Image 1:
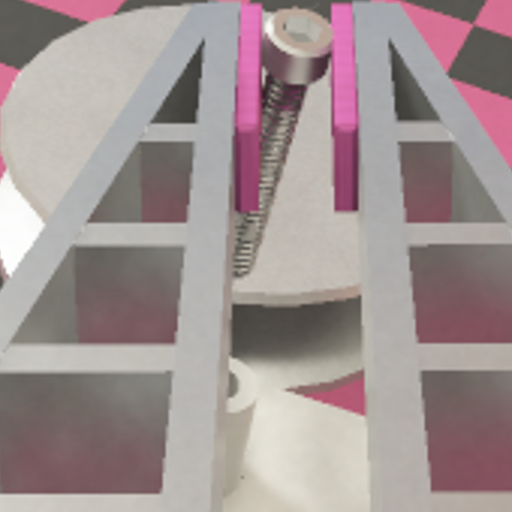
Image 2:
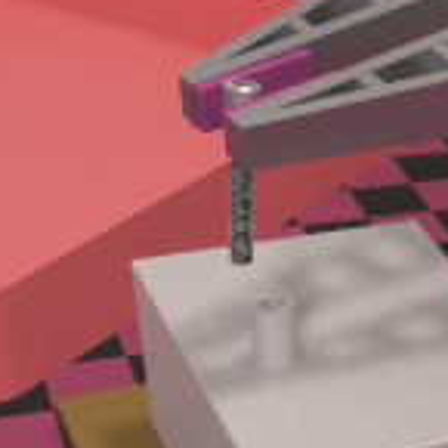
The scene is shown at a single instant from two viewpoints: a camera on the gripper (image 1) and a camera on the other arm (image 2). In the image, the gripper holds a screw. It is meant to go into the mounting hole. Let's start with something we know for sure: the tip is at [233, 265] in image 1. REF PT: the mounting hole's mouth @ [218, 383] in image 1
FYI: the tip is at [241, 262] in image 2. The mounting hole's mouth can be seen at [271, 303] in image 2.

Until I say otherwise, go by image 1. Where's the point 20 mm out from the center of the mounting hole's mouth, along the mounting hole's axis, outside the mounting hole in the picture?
[248, 220]
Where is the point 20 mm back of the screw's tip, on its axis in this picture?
[276, 116]
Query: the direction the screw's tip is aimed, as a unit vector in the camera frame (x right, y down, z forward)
[-0.22, 0.77, 0.60]
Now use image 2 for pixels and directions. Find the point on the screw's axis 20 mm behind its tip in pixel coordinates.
[241, 148]
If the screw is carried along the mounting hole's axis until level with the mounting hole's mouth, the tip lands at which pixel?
[245, 312]
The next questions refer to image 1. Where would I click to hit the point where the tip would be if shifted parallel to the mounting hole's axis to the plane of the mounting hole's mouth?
[218, 344]
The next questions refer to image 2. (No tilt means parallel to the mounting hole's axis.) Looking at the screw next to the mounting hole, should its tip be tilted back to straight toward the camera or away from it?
Its tip should be tilted back away from the camera.
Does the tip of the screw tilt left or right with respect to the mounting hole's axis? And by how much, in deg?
left, 4.7°
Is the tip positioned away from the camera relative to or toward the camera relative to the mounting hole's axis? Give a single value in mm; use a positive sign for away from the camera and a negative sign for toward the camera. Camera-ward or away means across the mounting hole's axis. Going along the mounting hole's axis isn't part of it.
-2.9
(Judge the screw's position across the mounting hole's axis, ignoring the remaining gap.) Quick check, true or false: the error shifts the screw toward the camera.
True
